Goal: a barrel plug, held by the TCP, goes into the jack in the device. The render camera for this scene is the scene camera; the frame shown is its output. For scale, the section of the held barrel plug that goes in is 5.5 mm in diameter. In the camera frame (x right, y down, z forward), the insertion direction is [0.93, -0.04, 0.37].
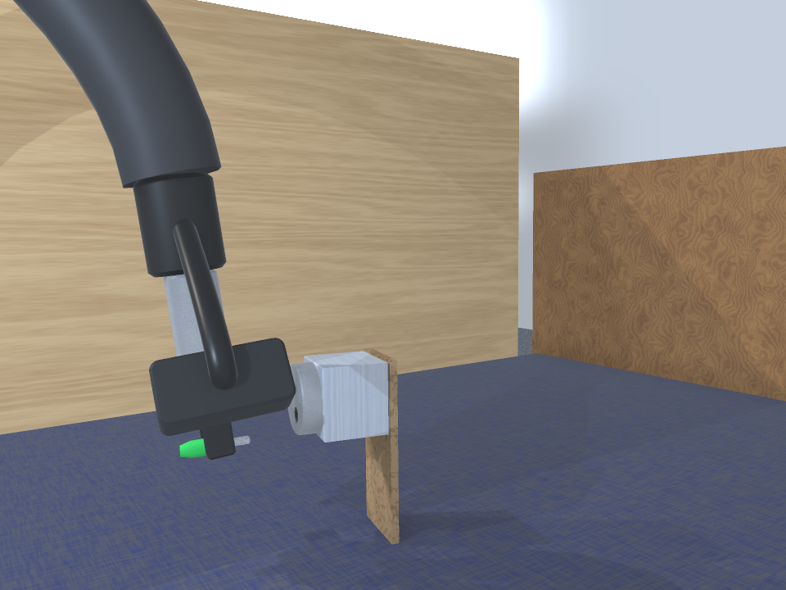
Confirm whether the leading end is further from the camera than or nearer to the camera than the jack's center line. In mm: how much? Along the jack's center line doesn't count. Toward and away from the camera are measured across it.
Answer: Can't tell exactly from this view: somewhere between 4.0 mm nearer and 9.0 mm further. I'd look again from closer, or from another side.
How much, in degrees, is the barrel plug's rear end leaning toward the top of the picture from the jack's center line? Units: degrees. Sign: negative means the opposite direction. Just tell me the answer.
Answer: -2.9
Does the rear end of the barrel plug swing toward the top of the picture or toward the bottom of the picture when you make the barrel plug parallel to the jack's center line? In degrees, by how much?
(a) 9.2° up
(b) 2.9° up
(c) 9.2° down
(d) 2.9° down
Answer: b
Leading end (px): [249, 439]
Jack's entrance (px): [296, 414]
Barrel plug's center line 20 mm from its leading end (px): [219, 444]
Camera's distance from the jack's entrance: 48.7 cm
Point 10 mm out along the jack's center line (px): [282, 416]
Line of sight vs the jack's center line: 77.3°
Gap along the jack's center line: 33.3 mm
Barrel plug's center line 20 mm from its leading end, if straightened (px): [219, 443]
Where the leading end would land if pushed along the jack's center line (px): [298, 433]
